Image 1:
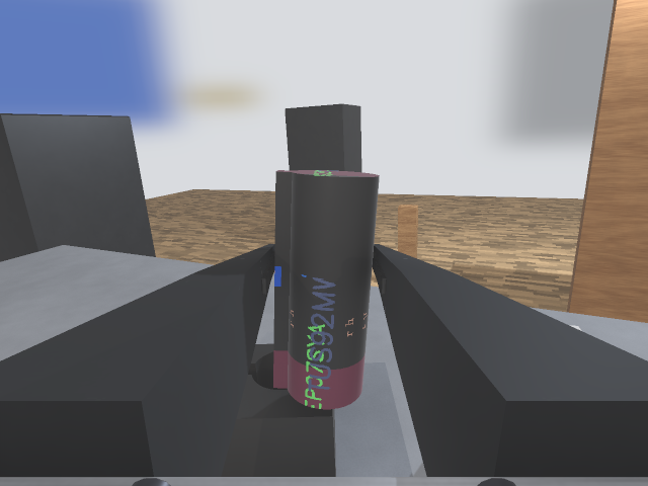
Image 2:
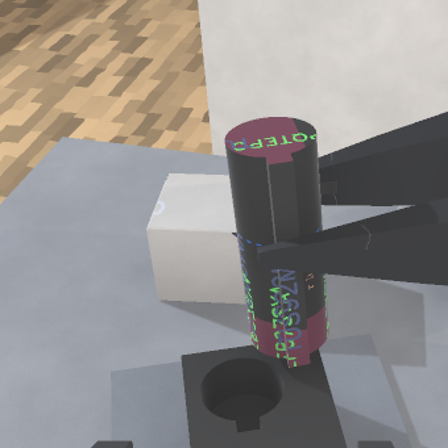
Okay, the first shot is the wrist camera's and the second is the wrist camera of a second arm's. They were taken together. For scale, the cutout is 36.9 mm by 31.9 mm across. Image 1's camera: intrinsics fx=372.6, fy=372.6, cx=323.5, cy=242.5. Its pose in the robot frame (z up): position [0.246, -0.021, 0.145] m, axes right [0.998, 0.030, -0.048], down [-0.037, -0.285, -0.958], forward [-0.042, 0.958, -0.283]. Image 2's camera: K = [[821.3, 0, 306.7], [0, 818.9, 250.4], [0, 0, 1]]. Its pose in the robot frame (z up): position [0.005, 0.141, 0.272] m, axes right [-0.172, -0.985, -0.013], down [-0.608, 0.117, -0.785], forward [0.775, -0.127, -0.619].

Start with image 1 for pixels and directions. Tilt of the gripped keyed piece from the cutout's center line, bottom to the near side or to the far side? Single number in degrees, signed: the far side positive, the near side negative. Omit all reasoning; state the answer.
-1

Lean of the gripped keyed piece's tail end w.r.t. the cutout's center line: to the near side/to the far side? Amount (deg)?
1 degree to the far side

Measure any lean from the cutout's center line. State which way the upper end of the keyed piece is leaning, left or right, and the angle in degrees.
Right, 5 degrees

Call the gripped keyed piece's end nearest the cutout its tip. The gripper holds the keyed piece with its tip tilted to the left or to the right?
The tip is tilted to the left.

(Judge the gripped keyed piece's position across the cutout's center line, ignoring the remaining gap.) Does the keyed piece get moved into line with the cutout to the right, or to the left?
left

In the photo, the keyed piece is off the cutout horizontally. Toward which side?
The right side

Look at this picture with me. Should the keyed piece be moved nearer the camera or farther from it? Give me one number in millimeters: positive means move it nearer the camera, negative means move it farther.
-23.8 mm

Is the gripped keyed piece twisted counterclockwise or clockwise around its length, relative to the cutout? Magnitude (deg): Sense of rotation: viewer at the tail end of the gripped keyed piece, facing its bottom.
1 degree counterclockwise
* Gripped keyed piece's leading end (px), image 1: [324, 383]
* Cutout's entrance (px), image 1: [285, 367]
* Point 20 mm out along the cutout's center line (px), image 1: [282, 330]
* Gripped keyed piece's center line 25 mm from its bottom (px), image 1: [327, 328]
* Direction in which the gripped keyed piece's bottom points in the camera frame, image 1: [-0.04, 0.97, 0.25]
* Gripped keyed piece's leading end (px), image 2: [289, 332]
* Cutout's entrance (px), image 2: [242, 388]
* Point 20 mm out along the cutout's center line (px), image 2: [238, 350]
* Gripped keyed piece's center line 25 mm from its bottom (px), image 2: [284, 281]
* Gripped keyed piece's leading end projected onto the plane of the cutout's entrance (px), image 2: [290, 344]
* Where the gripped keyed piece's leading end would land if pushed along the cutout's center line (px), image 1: [325, 397]

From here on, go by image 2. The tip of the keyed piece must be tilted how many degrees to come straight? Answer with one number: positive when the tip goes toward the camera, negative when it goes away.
-5°

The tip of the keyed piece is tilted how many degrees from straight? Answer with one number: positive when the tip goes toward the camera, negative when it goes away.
+5°
